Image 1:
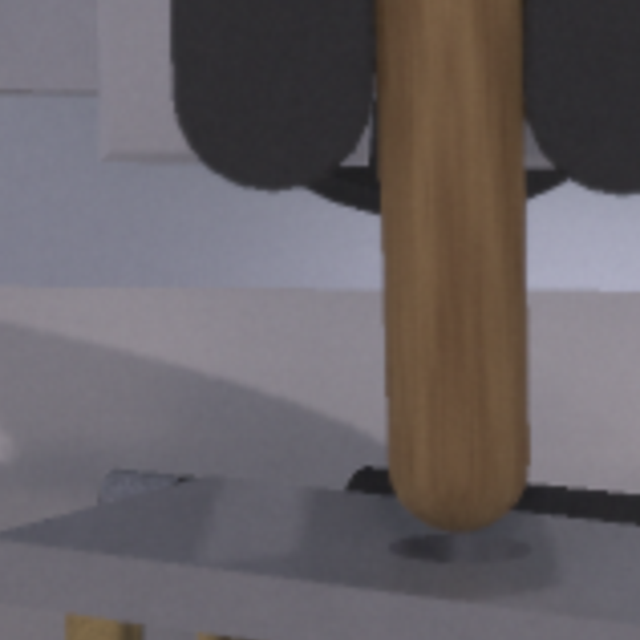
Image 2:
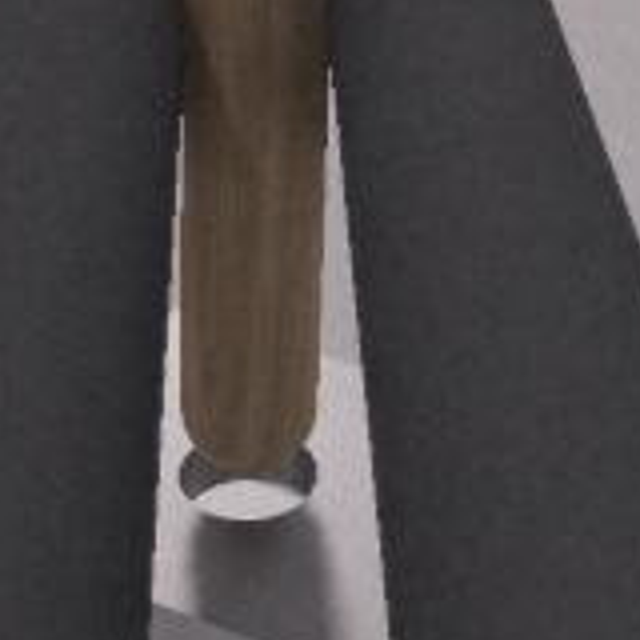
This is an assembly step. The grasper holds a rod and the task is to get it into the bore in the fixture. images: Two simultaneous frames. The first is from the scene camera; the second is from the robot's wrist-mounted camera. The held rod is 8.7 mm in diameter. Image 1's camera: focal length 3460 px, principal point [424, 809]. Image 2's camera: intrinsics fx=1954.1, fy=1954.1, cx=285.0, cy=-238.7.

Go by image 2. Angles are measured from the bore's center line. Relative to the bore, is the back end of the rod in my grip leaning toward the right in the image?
Yes
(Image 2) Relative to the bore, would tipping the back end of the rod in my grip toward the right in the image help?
No
